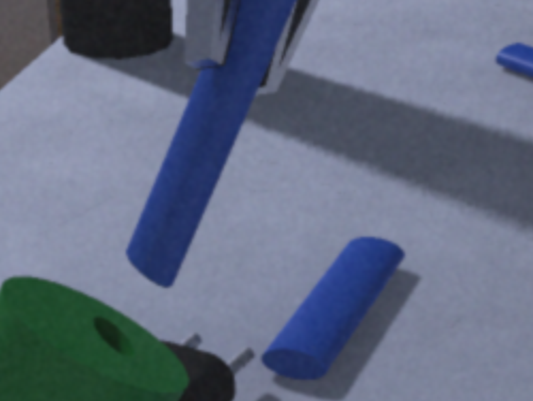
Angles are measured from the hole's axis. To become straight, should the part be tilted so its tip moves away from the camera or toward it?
It should be tilted so its tip moves toward the camera.
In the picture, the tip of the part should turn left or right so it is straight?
left
